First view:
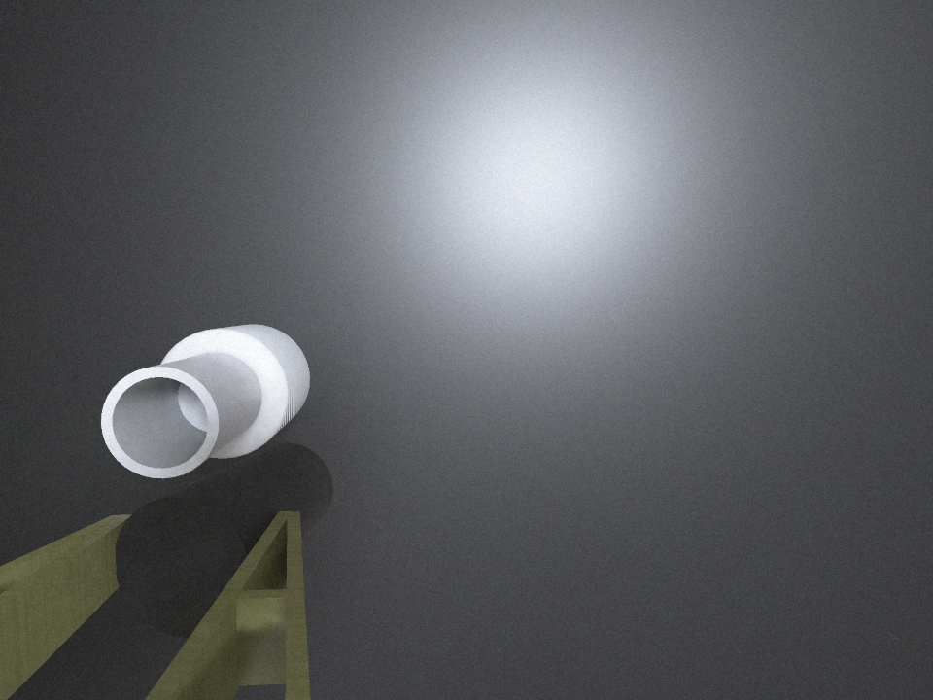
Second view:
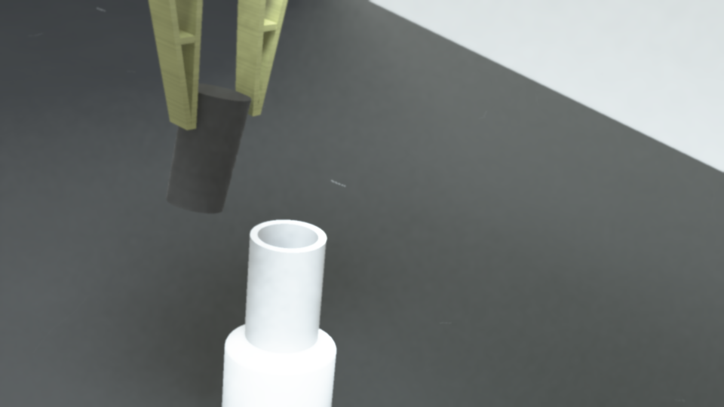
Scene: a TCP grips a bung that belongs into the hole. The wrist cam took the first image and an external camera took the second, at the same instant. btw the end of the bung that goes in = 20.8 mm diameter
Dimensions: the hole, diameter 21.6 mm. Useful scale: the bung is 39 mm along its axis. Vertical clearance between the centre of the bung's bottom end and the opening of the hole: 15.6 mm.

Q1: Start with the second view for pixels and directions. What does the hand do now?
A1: Swing the bung's tail end 9.2° left and 8.8° to the near side, pivoting on its tip. Shift the bung 32.2 mm right and 12.4 mm to the far side. Then slide it straight in.
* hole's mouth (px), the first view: [160, 423]
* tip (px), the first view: [290, 487]
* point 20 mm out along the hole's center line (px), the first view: [118, 442]
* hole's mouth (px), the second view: [288, 235]
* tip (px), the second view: [194, 204]
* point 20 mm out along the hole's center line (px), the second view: [291, 182]
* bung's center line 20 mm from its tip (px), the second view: [206, 146]
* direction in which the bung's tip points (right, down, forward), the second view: [-0.23, 0.95, 0.22]
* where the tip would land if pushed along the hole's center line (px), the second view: [193, 246]
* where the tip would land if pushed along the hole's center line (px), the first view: [303, 467]
